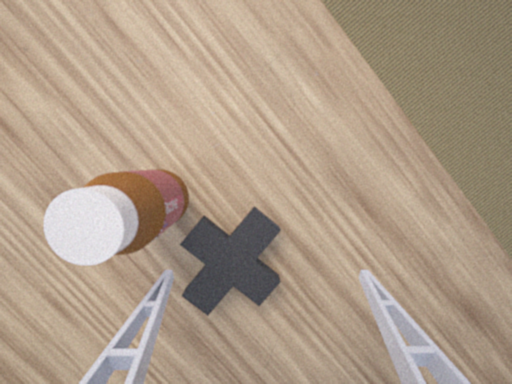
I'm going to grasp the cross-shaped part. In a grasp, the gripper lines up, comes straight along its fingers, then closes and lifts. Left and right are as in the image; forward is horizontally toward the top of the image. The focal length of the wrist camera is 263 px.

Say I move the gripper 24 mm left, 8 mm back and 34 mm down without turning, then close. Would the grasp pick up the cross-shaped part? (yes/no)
no

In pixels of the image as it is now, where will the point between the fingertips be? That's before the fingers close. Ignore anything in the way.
[226, 264]

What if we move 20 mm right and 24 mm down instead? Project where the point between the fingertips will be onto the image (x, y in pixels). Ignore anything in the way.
[297, 257]
